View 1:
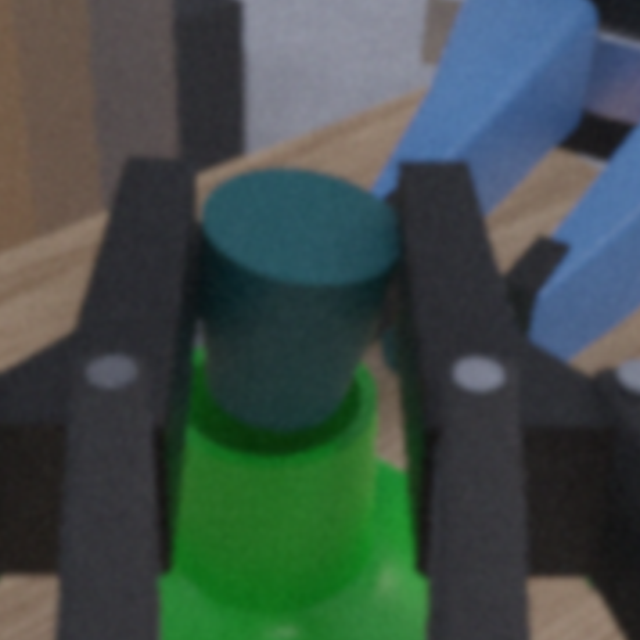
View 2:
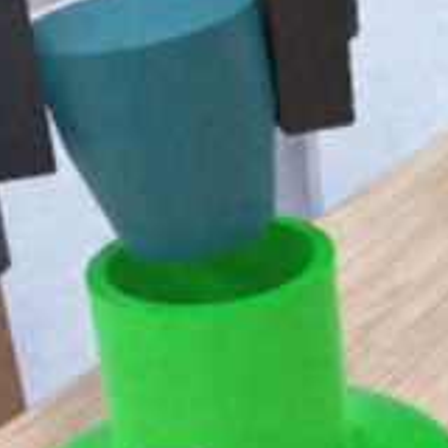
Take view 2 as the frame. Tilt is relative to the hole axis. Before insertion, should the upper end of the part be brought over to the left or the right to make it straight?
right
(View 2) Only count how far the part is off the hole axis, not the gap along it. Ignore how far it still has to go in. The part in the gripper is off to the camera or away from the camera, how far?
Away from the camera, 1.9 mm.
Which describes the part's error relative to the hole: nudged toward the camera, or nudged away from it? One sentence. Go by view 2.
It's nudged away from the camera.
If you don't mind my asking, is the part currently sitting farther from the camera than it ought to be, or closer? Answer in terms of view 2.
farther
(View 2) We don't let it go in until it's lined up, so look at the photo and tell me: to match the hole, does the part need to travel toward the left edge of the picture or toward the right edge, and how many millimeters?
Toward the right edge, 0.9 mm
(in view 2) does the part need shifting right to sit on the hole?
yes
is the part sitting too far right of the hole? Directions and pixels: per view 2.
no
